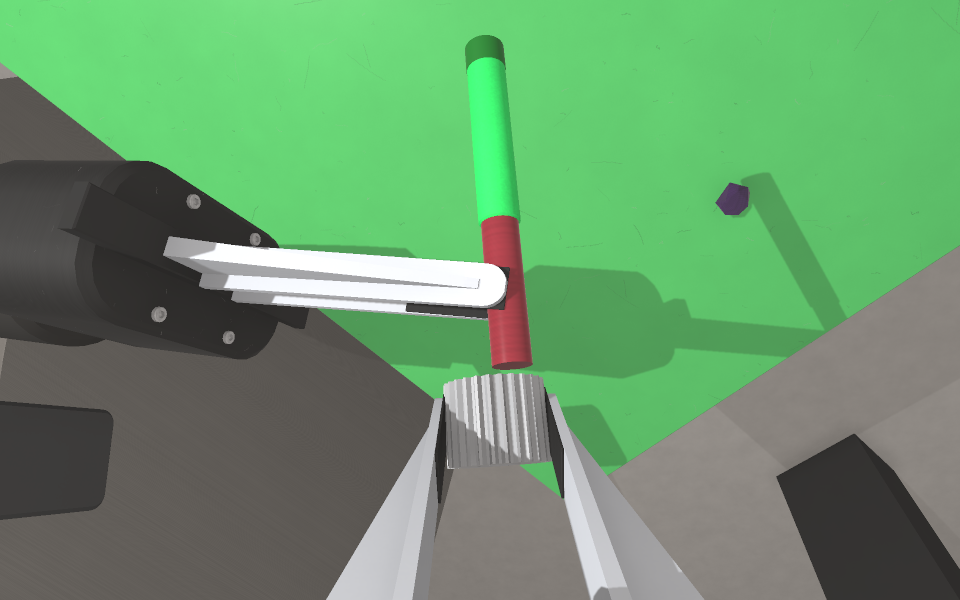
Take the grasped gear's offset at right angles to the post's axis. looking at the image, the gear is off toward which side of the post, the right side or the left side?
the left side
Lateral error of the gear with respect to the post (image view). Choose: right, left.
Left
